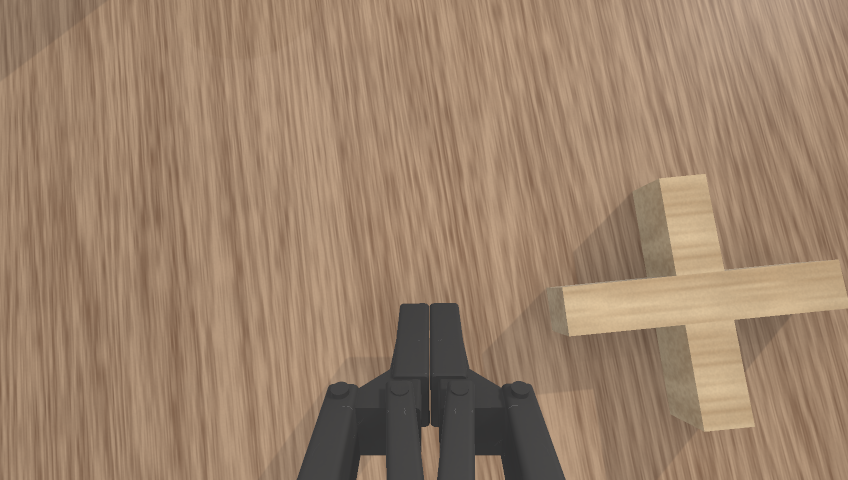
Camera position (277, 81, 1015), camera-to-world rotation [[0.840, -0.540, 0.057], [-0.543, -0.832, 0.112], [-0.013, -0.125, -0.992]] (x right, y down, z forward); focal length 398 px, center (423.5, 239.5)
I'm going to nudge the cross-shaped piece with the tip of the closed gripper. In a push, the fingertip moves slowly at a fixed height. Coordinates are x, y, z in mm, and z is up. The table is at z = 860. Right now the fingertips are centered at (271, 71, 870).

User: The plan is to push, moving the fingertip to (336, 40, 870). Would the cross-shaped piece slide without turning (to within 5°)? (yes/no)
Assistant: yes

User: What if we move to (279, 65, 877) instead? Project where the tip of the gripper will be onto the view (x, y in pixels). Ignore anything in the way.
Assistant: (458, 327)

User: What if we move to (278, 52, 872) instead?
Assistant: (475, 360)

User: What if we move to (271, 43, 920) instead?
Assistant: (496, 451)
